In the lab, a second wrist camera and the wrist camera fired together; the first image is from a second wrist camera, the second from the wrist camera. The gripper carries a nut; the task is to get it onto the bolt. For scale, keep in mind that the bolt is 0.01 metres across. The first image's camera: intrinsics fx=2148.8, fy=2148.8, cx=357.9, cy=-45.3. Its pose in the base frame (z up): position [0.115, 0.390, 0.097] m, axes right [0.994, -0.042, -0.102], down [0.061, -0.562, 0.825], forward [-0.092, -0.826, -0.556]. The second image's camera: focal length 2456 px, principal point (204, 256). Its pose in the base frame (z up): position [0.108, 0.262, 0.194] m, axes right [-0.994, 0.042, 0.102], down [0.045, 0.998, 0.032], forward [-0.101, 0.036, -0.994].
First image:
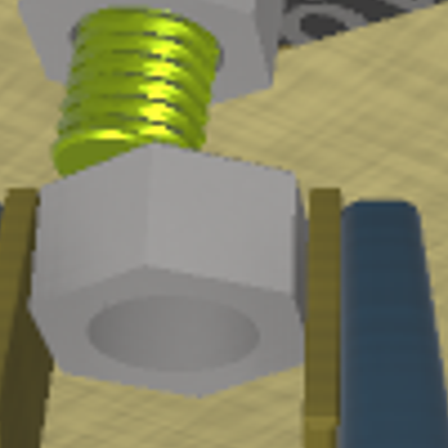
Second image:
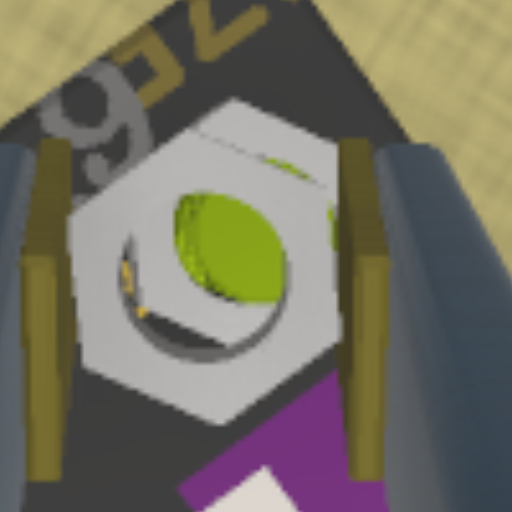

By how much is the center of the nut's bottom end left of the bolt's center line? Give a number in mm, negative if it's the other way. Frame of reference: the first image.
-4
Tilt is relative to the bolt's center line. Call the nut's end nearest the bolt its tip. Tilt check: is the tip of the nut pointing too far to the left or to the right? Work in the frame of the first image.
left
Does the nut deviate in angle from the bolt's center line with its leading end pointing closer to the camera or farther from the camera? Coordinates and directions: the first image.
Farther
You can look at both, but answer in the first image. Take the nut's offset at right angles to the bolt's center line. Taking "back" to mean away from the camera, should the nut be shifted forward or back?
back
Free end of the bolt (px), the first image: (124, 172)
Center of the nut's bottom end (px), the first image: (180, 212)
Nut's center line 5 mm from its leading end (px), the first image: (176, 283)
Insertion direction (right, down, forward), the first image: [0.10, -0.82, 0.56]
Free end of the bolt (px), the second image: (264, 232)
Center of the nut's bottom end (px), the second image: (204, 268)
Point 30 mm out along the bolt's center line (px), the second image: (334, 244)
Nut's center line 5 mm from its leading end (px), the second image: (204, 274)
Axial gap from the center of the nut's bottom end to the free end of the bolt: 4 mm
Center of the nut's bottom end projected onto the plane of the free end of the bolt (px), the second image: (198, 266)
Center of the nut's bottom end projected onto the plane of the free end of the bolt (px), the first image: (188, 162)
